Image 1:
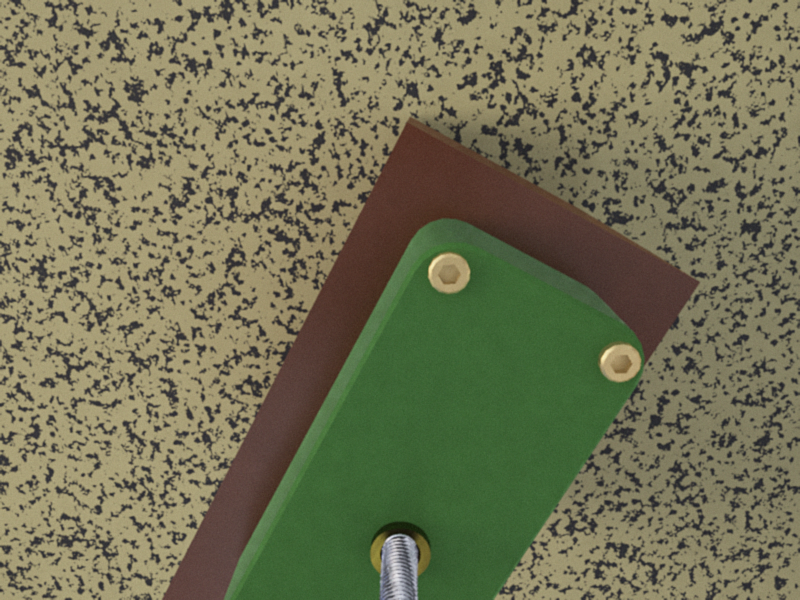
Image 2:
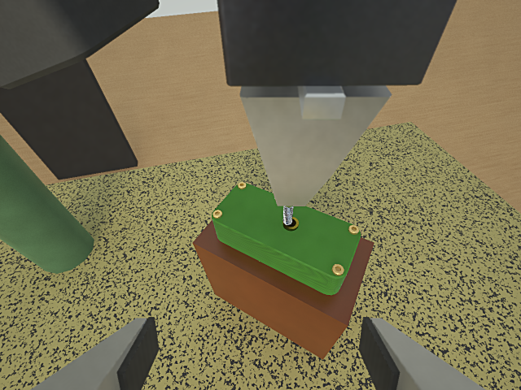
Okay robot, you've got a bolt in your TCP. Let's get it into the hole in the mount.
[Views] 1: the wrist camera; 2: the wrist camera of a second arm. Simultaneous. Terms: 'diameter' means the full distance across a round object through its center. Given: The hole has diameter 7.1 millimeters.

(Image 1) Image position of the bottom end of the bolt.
[400, 548]
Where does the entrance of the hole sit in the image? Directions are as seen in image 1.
[400, 554]
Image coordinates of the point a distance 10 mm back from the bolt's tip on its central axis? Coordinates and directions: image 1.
[398, 586]
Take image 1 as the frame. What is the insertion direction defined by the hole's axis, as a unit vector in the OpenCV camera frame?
[0.02, -0.26, 0.96]
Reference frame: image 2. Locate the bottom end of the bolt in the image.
[287, 221]
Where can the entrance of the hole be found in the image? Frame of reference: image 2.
[290, 222]
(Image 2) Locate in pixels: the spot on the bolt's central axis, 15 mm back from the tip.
[288, 206]
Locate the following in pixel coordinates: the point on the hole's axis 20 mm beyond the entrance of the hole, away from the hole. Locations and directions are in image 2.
[292, 202]
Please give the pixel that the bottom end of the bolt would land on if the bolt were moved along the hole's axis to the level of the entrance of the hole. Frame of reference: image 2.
[287, 222]
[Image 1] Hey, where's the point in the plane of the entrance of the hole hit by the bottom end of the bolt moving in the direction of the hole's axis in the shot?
[400, 543]
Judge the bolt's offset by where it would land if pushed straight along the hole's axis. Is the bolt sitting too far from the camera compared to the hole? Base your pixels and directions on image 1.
No
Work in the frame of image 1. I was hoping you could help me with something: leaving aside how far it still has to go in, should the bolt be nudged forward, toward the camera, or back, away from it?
back
